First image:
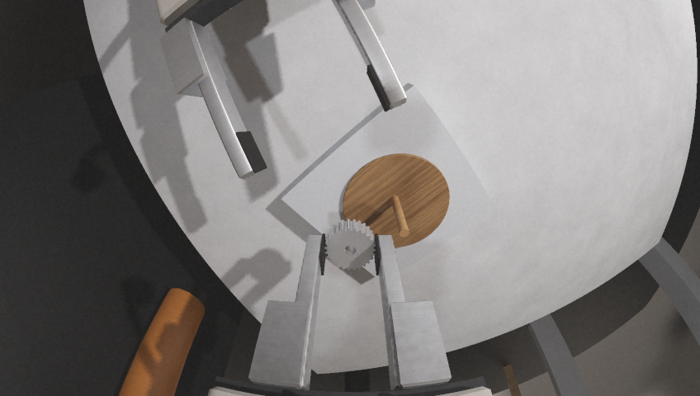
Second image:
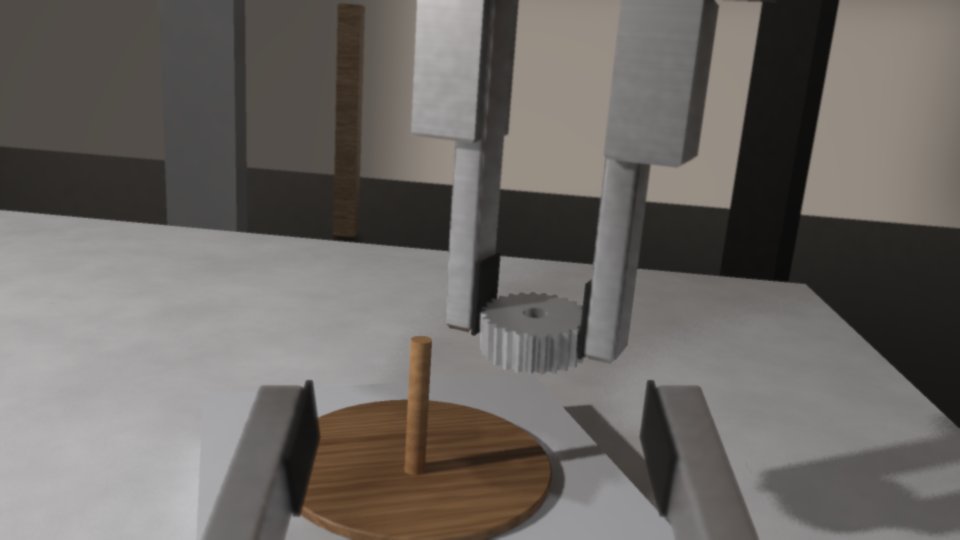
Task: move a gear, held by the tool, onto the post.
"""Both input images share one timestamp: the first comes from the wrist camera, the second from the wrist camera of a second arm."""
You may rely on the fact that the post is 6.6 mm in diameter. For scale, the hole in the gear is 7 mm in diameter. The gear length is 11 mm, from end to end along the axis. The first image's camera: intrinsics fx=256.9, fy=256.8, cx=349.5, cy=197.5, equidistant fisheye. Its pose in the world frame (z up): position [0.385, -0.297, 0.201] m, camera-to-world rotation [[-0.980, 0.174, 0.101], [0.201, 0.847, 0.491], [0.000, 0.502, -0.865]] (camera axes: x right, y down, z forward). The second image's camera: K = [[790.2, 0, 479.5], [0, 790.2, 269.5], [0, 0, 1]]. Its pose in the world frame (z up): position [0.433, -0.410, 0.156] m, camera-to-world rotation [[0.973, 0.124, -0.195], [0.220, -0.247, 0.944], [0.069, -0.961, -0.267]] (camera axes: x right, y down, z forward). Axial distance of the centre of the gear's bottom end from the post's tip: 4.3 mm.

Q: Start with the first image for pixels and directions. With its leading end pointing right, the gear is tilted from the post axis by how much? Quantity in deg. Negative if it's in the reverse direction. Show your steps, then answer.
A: Leading end at [350, 240]
10 mm back along its center line: [350, 249]
If it were straight, that would be at [350, 250]
The difference has a component of 0.4 px right
At about 1.63 px/mm, that's 0.4 / 1.63 = 0.2 mm
Its back end leans asin(0.2 / 10) = 1° that way, so its leading end points left
Answer: -1
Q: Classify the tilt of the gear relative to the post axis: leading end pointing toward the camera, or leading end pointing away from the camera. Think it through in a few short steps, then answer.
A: Leading end at [350, 240]
10 mm back along its center line: [350, 249]
If it were straight, that would be at [350, 250]
The difference has a component of 1.3 px toward the camera
At about 1.23 px/mm, that's 1.3 / 1.23 = 1.1 mm
Its back end leans asin(1.1 / 10) = 6° that way, so its leading end points away from the camera
Answer: Away
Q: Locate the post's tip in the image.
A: [404, 233]
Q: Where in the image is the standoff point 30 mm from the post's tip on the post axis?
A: [413, 265]
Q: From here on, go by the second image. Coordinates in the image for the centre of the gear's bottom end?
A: [533, 348]
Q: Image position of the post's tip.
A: [421, 339]
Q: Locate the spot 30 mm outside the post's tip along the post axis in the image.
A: [426, 245]
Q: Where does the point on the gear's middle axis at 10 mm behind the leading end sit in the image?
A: [534, 317]
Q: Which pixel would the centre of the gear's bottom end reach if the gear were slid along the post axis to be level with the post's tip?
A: [532, 362]
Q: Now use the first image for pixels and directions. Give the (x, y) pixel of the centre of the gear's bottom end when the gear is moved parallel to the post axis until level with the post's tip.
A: [350, 235]
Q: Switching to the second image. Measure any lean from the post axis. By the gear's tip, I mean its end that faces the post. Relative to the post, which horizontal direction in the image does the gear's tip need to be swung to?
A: Left
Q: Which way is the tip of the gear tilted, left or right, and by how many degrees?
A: Right, 3 degrees
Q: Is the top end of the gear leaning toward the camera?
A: Yes
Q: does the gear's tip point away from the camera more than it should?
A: yes
